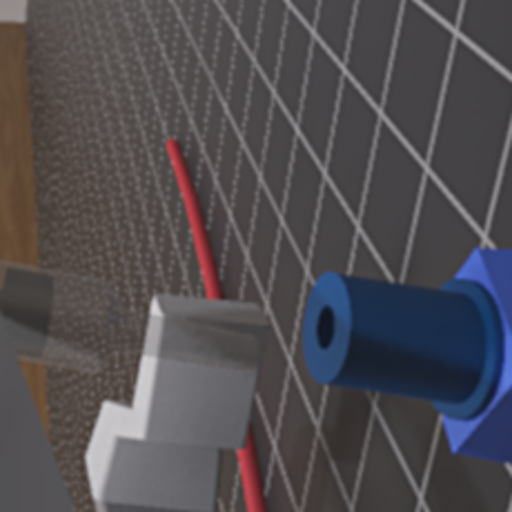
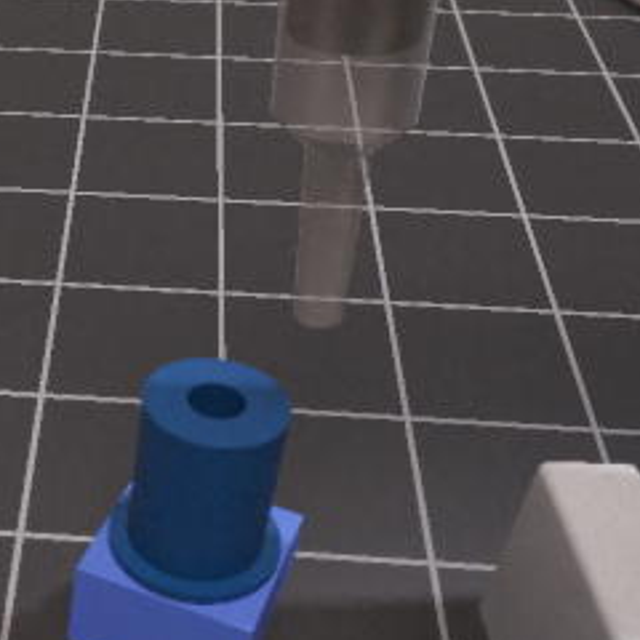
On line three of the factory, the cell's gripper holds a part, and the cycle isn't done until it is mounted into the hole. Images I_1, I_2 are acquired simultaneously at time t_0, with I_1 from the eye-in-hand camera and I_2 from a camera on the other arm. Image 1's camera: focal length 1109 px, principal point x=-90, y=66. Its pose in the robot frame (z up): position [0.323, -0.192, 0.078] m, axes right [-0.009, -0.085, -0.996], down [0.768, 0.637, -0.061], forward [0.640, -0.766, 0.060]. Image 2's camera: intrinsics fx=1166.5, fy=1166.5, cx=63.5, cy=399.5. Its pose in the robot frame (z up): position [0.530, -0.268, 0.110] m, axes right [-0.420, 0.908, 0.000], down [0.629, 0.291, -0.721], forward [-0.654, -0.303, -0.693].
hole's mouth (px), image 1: x=325, y=327
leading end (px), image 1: x=252, y=354
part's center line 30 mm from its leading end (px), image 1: x=24, y=312
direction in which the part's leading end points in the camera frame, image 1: [0.98, 0.17, -0.06]
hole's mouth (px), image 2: x=216, y=400
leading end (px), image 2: x=317, y=314
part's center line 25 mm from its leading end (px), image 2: x=350, y=55
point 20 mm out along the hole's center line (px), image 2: x=246, y=225
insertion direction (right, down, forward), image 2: [-0.05, 0.80, 0.60]
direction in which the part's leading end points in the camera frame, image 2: [0.03, 0.79, 0.61]
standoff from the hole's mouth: 11.9 mm
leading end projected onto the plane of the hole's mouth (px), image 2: x=295, y=415
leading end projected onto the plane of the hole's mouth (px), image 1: x=342, y=368
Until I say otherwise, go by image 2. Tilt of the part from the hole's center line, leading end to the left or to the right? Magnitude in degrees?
right, 4°
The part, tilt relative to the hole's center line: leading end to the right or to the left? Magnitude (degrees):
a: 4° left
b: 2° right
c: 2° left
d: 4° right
d
